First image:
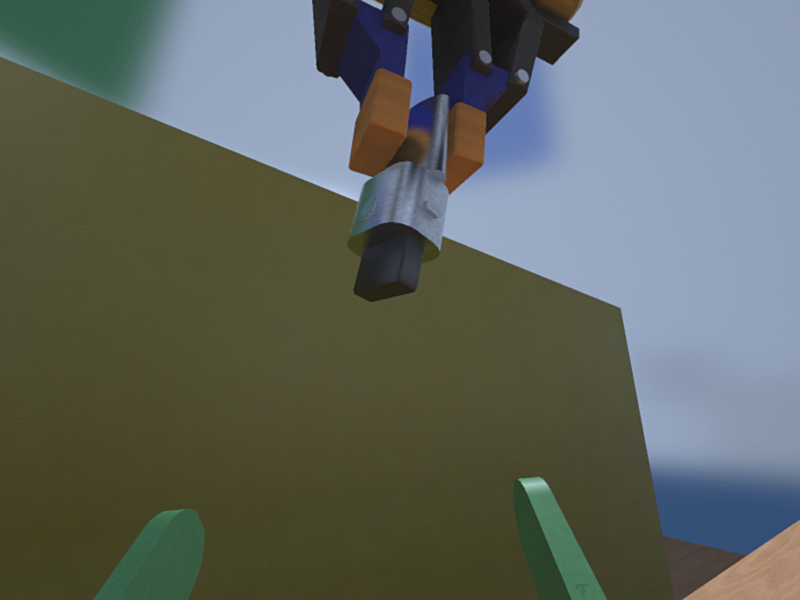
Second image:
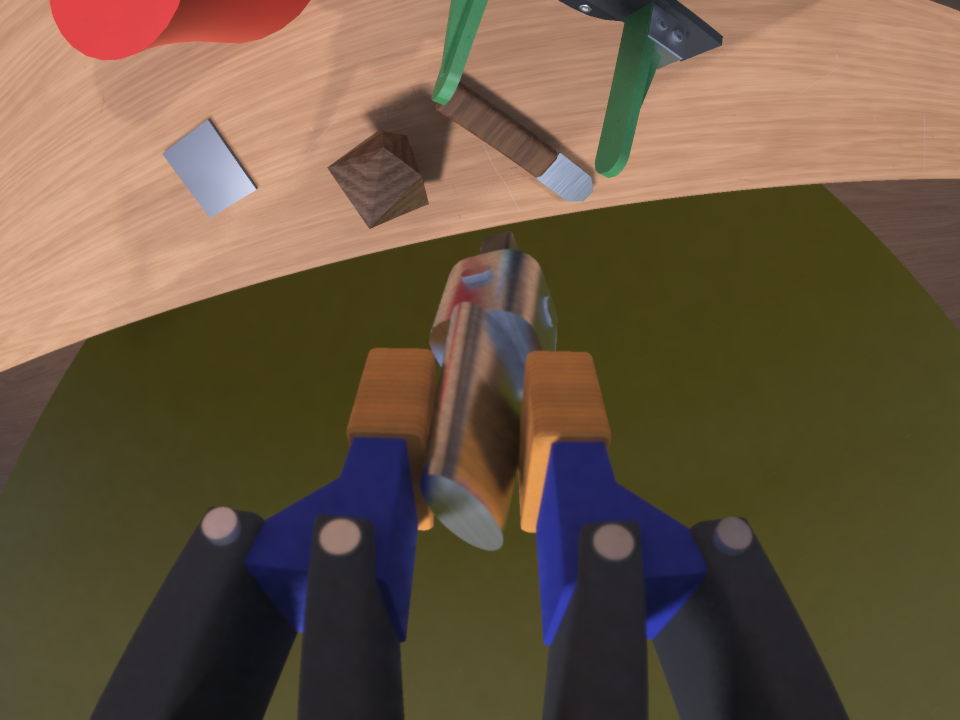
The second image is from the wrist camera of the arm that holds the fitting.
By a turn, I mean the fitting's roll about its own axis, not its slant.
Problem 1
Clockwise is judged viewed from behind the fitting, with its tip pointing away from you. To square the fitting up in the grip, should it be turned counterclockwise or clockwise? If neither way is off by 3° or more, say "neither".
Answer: Clockwise
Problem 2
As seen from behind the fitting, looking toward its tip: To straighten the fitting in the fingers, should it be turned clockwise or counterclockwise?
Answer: Clockwise
